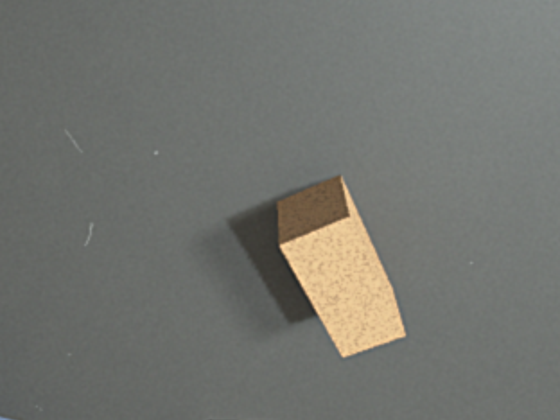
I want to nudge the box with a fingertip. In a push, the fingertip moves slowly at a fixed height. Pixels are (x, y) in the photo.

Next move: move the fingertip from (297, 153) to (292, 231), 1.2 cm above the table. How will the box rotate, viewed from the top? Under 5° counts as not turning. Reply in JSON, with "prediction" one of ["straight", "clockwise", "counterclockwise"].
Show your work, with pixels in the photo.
In the photo, it goes mostly down.
The center of mass is at (341, 269). Projected to the push's height, it's at (340, 260).
The push's line passes left of the center of mass.
Pushing down, left of the center of mass, turns it counterclockwise.
Answer: {"prediction": "counterclockwise"}
